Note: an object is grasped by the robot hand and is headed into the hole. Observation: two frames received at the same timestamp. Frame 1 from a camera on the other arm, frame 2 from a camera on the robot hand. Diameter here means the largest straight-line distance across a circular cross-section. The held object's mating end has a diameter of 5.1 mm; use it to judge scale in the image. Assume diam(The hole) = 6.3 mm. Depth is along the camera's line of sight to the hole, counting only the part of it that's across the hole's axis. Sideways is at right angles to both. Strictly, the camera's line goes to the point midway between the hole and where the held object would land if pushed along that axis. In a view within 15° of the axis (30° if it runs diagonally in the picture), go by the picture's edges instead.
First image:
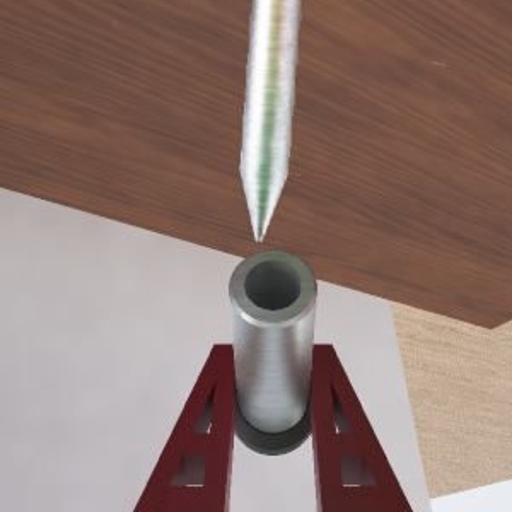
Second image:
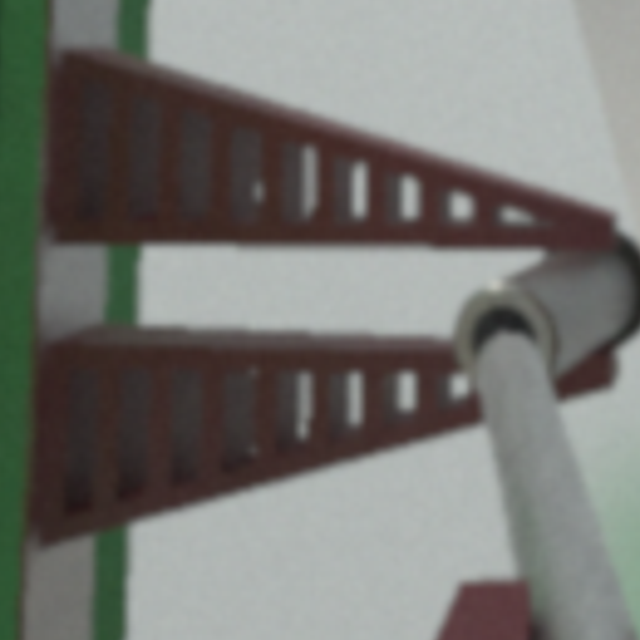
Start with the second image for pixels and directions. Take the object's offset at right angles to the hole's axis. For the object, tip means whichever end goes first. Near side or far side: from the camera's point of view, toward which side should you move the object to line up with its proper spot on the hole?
Far side
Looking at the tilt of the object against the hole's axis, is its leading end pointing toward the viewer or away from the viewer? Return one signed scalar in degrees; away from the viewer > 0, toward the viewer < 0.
21
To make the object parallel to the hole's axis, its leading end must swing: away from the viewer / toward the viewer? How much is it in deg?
21 degrees toward
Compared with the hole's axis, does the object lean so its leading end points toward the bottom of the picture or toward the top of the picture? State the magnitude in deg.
17 degrees up
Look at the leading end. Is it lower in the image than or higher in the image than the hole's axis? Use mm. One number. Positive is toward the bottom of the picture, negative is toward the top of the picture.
0
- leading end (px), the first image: (258, 240)
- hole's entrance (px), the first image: (273, 284)
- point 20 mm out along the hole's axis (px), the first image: (273, 138)
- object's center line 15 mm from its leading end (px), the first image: (269, 100)
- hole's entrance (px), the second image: (503, 342)
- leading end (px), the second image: (501, 337)
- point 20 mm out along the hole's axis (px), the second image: (401, 402)
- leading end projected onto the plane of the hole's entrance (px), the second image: (522, 325)
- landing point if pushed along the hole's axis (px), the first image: (259, 270)
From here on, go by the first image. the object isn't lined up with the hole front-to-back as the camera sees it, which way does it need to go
forward, toward the camera
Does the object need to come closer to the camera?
Yes.
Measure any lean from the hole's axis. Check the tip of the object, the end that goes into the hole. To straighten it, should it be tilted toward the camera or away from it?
Away from it
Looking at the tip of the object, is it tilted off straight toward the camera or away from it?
Toward
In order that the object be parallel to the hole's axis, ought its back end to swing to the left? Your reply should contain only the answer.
yes
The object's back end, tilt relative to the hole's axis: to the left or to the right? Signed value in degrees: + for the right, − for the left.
5
